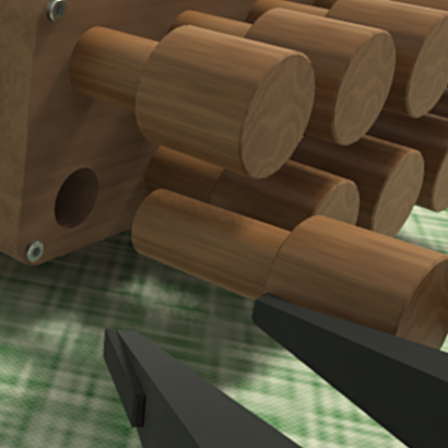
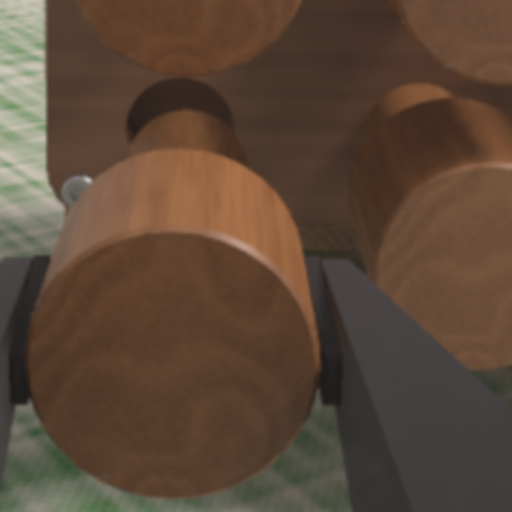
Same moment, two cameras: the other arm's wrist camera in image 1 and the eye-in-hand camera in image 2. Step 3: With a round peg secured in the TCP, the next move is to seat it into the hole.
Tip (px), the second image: [186, 168]
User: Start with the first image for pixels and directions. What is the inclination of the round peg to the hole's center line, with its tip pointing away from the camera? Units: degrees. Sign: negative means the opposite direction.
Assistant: 3
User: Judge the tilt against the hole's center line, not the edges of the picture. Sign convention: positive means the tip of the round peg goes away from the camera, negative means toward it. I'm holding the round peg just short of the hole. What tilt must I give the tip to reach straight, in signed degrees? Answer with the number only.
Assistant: -3
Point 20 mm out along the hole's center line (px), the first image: [137, 225]
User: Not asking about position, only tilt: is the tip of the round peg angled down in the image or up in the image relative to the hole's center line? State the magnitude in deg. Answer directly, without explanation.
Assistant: 3° down
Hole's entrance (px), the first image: [76, 198]
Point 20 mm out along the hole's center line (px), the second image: [180, 173]
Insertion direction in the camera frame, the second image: [-0.01, -0.28, 0.96]
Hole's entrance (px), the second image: [180, 129]
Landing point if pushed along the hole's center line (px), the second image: [186, 115]
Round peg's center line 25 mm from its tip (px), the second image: [182, 226]
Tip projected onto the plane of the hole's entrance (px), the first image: [79, 189]
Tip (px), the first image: [154, 222]
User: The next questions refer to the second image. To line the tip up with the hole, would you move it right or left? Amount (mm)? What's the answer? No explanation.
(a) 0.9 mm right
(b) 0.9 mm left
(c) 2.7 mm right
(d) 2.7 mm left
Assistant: b
